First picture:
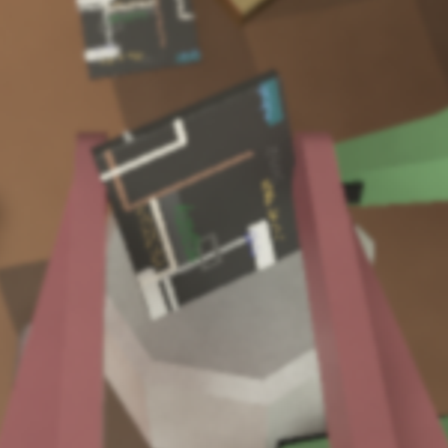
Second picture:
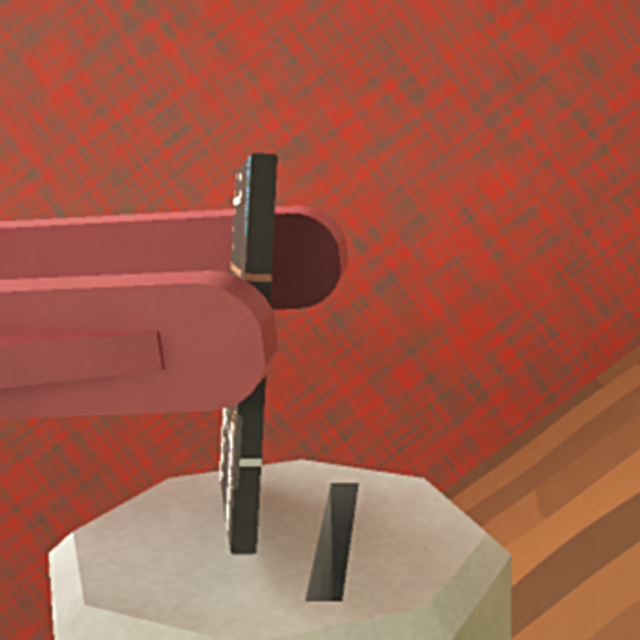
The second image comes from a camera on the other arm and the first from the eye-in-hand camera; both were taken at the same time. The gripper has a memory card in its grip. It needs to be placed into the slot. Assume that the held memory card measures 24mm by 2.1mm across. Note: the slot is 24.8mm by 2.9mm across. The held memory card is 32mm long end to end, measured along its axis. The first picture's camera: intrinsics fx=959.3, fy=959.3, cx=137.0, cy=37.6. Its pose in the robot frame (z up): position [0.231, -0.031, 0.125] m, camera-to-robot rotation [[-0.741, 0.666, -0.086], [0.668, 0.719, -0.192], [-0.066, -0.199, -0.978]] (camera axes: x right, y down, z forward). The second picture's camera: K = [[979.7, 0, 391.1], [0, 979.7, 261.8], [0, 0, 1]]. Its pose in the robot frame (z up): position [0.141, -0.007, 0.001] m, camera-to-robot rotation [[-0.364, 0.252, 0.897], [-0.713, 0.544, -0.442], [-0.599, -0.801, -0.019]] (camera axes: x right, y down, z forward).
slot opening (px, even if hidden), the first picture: (223, 229)
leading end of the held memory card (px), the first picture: (229, 277)
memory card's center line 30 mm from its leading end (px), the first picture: (189, 123)
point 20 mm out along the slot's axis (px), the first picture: (220, 136)
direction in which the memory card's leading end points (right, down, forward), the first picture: [0.22, 0.76, 0.61]
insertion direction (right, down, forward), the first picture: [0.08, 0.75, 0.66]
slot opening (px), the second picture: (335, 533)
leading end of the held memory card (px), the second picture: (235, 512)
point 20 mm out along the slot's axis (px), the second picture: (332, 317)
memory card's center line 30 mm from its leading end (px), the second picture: (253, 184)
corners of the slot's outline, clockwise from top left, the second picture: (330, 482), (359, 482), (342, 601), (304, 601)
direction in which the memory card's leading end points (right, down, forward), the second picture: [-0.06, 1.00, 0.02]
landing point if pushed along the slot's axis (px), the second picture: (236, 528)
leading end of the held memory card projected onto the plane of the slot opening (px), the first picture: (229, 284)
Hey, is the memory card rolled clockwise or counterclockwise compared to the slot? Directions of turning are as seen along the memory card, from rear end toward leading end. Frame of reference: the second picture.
counterclockwise
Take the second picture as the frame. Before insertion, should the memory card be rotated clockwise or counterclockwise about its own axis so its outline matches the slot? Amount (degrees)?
clockwise, 12.9°
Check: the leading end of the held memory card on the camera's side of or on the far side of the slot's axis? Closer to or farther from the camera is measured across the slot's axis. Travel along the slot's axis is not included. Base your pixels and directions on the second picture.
far side
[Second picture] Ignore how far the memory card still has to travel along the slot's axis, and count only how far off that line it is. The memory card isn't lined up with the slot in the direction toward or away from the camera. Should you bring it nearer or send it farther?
Nearer
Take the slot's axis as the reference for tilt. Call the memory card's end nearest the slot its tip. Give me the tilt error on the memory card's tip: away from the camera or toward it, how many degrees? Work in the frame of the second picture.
Toward the camera, 6.9°
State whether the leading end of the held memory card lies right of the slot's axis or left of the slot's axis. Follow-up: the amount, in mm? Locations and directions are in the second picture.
left, 9 mm
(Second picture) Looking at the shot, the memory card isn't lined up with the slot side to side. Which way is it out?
Left
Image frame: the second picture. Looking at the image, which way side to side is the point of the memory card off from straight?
Left
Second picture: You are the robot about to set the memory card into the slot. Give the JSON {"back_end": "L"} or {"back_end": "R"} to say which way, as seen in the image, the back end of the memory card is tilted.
{"back_end": "R"}
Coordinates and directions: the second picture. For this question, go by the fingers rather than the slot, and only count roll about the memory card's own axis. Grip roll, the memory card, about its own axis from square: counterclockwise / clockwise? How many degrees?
counterclockwise, 20.5°
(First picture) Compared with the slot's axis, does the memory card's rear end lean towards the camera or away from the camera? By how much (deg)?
away, 2.0°
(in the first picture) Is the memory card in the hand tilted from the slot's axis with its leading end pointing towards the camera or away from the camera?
towards
